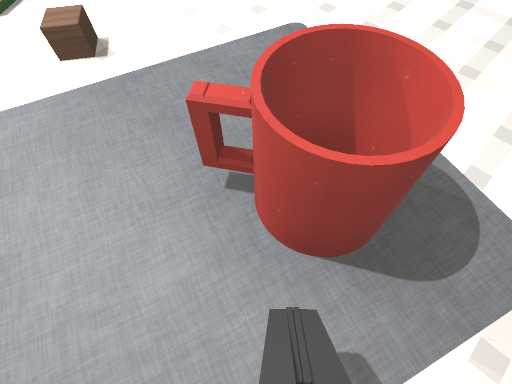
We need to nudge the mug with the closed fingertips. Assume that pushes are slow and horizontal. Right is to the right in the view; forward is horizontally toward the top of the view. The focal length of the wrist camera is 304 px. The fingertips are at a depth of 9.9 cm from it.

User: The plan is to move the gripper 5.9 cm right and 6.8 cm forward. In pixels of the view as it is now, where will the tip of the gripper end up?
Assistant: (416, 155)

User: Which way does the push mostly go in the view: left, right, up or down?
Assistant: up

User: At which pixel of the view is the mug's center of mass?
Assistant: (316, 158)

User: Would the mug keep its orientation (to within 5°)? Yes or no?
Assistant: No

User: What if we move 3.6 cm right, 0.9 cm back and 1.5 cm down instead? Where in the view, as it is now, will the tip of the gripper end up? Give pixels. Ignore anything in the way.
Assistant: (391, 356)

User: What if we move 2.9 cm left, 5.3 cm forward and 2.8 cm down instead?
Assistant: (222, 216)

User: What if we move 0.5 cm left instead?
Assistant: (277, 321)

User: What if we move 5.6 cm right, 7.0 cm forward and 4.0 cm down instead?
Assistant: (378, 197)

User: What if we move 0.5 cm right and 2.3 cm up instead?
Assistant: (320, 306)

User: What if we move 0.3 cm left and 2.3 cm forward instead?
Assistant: (280, 253)
